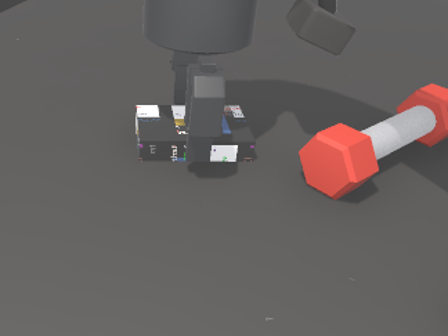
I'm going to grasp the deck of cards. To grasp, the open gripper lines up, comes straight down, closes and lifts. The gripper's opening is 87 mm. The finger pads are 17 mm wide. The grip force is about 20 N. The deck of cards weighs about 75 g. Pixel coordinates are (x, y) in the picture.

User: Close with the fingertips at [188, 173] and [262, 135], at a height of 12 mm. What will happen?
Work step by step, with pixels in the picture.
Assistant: Way in: clear.
The fingers overlap it by 5 mm from their tips.
They meet a corner or a slope.
That's too steep for friction to hold.
Answer: It slips out as the fingers close.
